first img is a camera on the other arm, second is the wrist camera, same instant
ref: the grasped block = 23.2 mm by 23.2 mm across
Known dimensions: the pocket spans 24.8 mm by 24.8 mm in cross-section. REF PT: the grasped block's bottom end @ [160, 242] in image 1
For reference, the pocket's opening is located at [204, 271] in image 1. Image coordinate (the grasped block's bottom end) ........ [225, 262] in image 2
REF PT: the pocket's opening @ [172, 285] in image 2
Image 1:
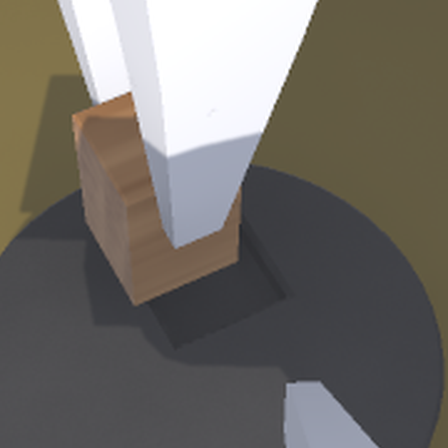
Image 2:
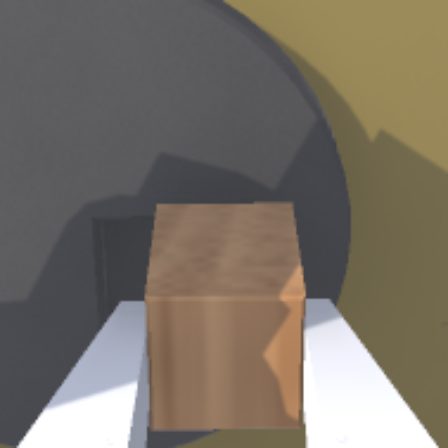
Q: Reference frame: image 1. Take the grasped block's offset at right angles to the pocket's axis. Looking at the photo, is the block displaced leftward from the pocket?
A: Yes
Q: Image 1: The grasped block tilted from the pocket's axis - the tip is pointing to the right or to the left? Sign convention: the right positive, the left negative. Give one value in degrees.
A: 0
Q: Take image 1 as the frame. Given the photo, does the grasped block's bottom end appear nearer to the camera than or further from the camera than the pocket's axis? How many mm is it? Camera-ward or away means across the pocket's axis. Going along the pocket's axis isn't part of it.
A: 6.2 mm further
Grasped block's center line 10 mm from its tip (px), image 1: [159, 214]
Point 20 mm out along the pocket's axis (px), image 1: [205, 214]
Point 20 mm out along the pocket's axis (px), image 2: [167, 342]
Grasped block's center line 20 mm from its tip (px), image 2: [225, 317]
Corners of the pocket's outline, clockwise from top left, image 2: [99, 223], [241, 222], [241, 344], [106, 345]
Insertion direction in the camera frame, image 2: [-0.01, -0.44, 0.90]
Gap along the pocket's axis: 1.5 mm
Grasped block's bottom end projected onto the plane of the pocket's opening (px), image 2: [225, 259]
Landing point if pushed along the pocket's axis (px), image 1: [160, 246]
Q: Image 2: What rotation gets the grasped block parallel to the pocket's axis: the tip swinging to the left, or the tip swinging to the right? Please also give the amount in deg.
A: 0°
